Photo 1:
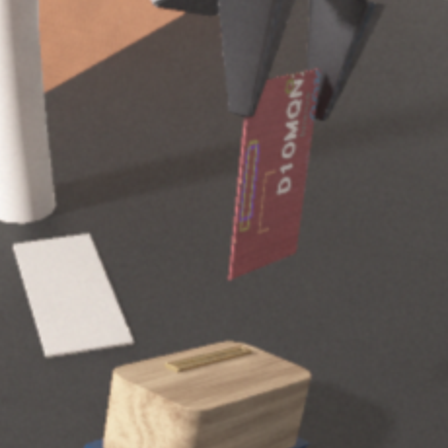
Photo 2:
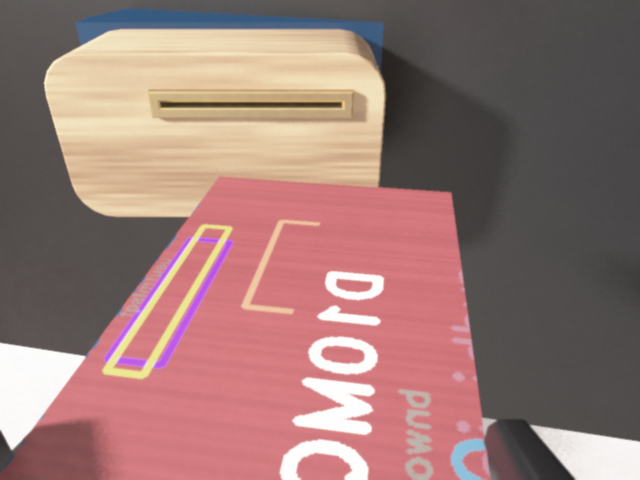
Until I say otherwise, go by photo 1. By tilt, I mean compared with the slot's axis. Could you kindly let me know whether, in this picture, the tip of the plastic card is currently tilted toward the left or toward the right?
The tip is tilted toward the right.
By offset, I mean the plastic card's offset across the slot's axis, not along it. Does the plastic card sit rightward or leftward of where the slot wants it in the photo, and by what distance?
Rightward, 17.0 mm
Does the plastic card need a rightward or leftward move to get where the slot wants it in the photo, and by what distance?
Leftward, 17.0 mm
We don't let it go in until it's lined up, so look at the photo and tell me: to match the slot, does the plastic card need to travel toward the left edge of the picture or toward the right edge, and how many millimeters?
Toward the left edge, 17.0 mm
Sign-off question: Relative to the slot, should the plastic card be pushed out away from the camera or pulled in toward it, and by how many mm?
In toward the camera, 16.8 mm
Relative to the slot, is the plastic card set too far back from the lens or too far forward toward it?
Too far back from the lens, 16.8 mm.
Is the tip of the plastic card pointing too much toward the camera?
No
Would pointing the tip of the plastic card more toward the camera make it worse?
No
